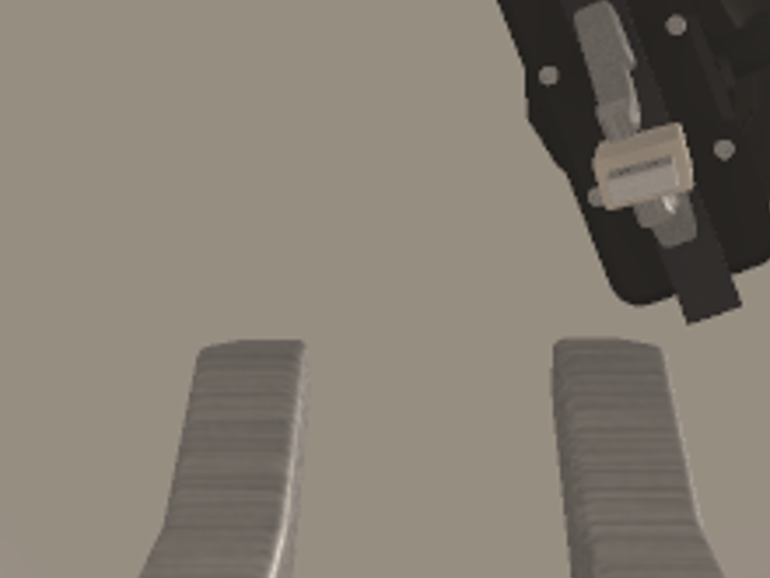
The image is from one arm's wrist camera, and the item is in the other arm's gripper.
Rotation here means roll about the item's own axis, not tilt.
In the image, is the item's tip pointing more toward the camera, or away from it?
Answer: Toward
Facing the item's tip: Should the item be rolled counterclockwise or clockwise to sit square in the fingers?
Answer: Counterclockwise
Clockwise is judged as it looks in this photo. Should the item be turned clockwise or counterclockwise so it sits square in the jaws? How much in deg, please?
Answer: Counterclockwise, 6 deg
